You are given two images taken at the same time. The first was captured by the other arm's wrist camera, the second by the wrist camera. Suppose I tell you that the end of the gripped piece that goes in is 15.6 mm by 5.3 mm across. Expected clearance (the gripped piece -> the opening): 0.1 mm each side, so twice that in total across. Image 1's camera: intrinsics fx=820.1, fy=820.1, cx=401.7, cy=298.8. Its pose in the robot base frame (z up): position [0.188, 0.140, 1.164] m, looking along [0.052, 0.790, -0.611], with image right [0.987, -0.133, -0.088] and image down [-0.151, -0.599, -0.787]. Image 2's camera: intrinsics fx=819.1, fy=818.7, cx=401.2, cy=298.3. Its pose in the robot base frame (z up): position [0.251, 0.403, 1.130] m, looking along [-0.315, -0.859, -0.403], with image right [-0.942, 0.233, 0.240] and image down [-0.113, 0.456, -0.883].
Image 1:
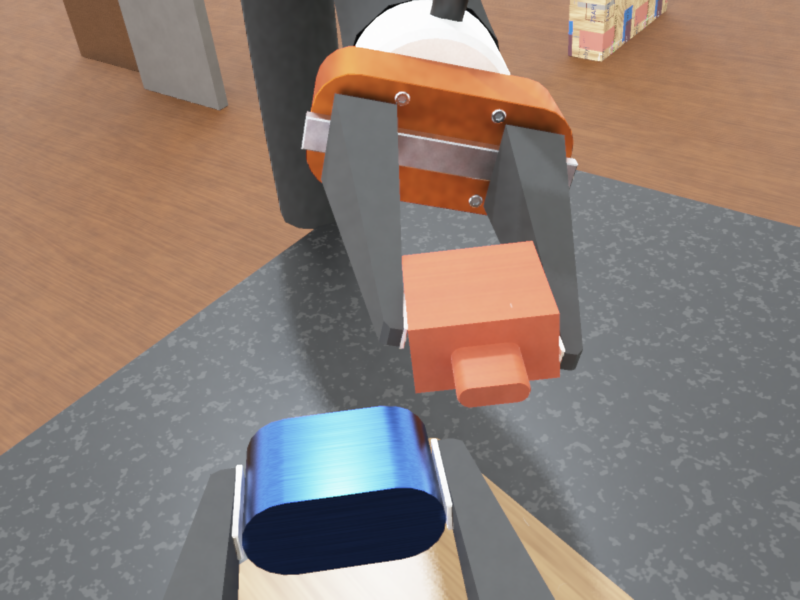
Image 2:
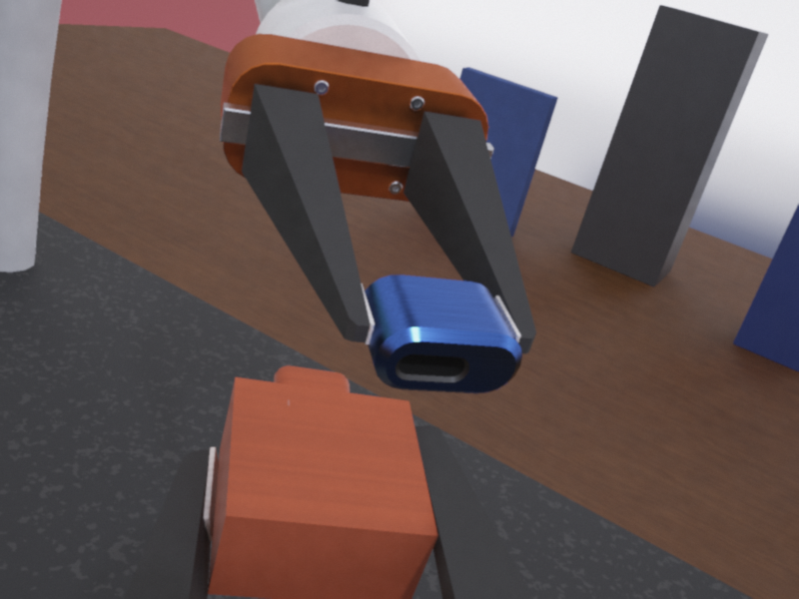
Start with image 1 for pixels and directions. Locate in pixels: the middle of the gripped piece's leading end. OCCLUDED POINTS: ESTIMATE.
[494, 395]
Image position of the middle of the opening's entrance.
[360, 439]
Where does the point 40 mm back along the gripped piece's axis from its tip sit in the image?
[472, 294]
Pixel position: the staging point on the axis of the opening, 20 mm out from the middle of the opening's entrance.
[353, 380]
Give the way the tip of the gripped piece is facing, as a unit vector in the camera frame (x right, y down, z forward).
[0.04, 0.53, -0.85]
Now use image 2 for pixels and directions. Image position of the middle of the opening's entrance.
[432, 368]
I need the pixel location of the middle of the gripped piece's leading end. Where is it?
[311, 379]
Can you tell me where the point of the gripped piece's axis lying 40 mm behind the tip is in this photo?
[320, 526]
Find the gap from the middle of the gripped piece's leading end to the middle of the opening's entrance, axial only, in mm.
7.3 mm
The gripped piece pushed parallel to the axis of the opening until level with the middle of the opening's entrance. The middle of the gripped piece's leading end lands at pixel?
[307, 357]
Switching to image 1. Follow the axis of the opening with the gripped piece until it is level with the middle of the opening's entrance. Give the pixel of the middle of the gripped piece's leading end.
[502, 417]
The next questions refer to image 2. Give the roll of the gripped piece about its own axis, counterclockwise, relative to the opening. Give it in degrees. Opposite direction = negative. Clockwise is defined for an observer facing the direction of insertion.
-2
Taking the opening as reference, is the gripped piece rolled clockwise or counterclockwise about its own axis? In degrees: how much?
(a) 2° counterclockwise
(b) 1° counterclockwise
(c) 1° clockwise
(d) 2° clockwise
d
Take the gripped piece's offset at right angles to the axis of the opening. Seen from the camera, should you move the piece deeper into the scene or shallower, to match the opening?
Deeper
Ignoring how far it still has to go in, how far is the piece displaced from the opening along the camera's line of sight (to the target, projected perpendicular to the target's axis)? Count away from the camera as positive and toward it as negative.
-12.9 mm
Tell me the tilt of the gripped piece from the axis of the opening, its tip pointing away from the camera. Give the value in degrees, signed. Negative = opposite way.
+3
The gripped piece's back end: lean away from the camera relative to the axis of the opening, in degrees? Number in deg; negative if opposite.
-3
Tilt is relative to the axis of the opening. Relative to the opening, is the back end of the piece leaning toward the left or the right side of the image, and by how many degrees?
Toward the left side, 4 degrees
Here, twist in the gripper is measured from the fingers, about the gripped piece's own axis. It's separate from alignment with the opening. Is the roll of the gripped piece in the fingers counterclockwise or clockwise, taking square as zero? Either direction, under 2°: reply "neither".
clockwise
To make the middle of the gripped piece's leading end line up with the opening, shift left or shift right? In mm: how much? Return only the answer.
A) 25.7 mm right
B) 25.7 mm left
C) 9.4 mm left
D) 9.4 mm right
A
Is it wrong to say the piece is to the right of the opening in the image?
Yes
